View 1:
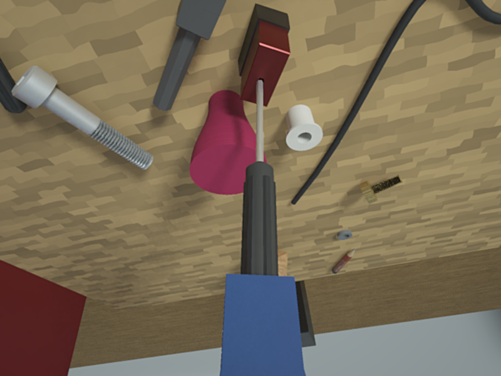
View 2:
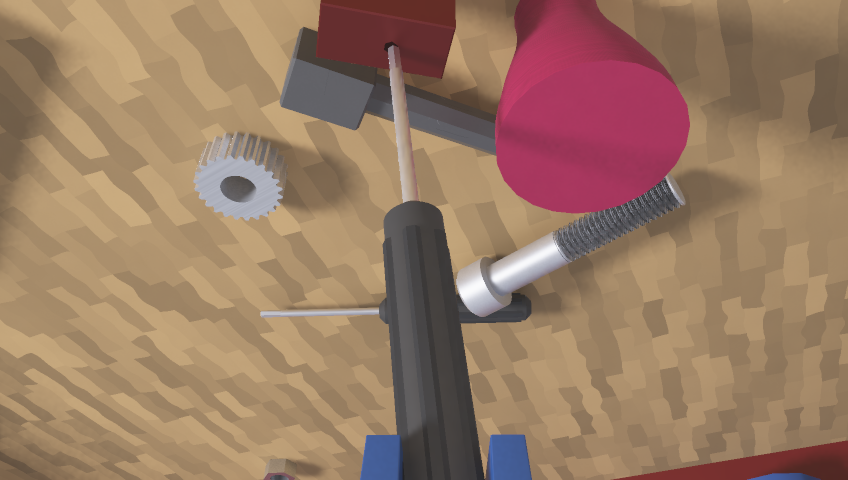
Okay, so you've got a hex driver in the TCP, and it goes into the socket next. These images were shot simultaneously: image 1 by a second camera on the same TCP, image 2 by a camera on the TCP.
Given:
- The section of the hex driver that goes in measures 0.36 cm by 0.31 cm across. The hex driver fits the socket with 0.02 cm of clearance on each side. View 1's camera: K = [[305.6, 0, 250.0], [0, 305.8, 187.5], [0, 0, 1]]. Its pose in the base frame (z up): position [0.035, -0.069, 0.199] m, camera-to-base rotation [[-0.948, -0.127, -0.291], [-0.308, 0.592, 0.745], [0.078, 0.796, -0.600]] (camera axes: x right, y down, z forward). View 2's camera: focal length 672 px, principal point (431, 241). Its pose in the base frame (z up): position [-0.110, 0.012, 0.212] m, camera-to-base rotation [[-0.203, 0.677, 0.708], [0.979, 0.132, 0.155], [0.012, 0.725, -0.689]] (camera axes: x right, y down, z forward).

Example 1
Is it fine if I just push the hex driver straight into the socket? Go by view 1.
No. Swing the hex driver's rear end 7° towards the camera, pivoting on its tip. Roll it 13° clockwise, as seen from its rear end. Shift the hex driver 0.7 mm right and 0.6 mm towards the camera. Then guide it straight in.
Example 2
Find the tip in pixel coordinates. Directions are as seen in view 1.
(259, 82)
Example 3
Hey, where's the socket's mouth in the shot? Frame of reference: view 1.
(260, 80)
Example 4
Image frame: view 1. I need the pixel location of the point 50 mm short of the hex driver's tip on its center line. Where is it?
(259, 150)
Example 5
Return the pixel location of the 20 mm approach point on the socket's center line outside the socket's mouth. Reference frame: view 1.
(261, 102)
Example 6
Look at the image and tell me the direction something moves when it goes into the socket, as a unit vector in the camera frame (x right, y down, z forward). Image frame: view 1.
[0.02, -0.78, 0.63]
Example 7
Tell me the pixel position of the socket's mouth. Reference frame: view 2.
(390, 47)
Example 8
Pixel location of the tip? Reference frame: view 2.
(393, 50)
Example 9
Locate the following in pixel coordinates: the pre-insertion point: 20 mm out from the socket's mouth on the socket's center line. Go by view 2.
(387, 95)
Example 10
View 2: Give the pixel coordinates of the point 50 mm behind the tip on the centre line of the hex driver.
(408, 181)
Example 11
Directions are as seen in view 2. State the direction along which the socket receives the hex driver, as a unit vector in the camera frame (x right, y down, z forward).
[0.01, -0.79, 0.62]
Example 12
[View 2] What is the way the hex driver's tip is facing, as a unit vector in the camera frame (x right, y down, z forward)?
[-0.10, -0.78, 0.62]
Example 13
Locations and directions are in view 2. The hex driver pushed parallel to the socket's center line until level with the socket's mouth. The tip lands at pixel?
(393, 49)
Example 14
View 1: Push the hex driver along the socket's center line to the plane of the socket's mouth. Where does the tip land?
(259, 81)
